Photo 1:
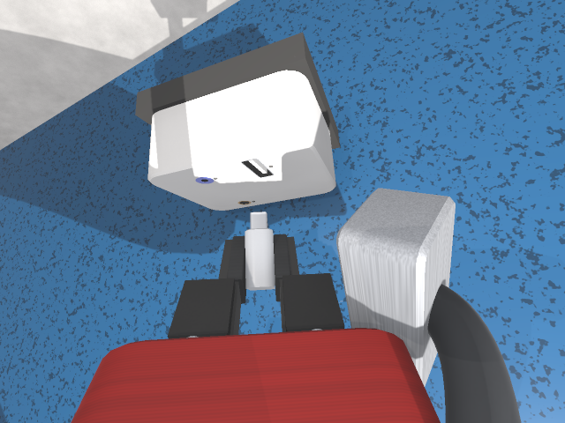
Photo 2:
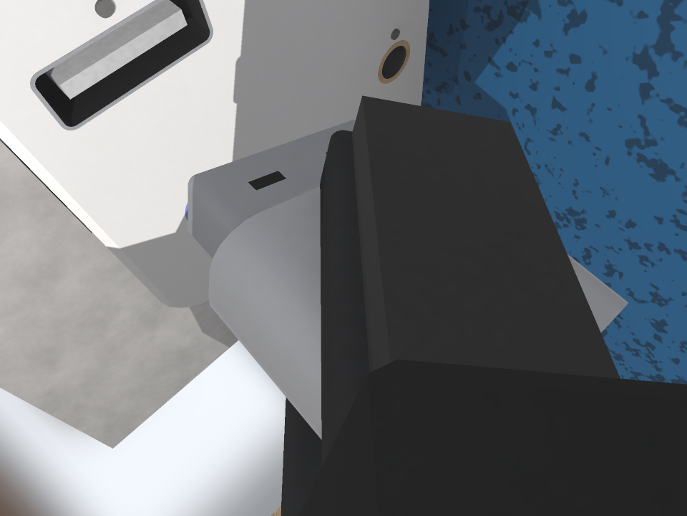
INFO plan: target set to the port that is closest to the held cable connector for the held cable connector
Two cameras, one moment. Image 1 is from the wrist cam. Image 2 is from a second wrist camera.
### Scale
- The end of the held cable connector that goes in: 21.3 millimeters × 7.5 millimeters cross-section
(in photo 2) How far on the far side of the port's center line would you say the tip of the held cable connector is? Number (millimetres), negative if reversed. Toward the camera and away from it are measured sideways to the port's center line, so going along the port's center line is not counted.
+1.9
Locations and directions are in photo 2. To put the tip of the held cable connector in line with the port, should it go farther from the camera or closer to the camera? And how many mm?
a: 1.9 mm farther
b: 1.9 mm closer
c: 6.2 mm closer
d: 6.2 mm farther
b
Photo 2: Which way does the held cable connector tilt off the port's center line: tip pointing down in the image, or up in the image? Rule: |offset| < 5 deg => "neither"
neither
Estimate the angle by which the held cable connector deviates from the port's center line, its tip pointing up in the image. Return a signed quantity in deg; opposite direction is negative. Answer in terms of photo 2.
+1.5
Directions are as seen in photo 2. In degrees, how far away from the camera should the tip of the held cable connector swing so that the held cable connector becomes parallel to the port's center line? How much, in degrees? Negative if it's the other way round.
-0.5
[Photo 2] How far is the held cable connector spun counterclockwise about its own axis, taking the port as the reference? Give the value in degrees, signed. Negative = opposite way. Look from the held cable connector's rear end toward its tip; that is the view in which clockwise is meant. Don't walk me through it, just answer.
-22.1
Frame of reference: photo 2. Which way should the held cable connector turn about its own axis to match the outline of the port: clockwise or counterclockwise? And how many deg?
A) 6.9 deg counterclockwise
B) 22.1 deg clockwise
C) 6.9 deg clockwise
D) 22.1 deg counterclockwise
D
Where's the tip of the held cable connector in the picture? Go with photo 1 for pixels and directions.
(259, 218)
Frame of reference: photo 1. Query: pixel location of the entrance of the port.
(258, 168)
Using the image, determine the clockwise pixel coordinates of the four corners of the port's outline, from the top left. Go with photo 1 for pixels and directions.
(241, 162), (256, 158), (273, 174), (260, 177)
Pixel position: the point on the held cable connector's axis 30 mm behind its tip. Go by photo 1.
(261, 282)
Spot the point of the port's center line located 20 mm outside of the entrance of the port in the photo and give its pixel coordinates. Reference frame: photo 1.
(260, 207)
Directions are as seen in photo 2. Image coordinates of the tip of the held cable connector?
(276, 171)
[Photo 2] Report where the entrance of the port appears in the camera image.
(130, 56)
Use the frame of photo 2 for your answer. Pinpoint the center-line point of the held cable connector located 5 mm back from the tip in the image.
(307, 200)
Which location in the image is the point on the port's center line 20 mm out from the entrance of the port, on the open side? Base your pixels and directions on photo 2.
(231, 147)
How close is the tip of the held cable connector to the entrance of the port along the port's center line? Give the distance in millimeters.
25.0 mm
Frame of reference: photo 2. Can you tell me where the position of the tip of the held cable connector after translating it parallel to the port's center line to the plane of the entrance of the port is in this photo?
(147, 57)
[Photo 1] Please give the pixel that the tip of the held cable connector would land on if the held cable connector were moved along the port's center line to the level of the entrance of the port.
(257, 170)
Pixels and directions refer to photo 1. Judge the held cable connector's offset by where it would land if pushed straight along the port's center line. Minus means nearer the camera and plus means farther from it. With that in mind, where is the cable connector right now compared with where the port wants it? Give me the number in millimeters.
+2.3 mm
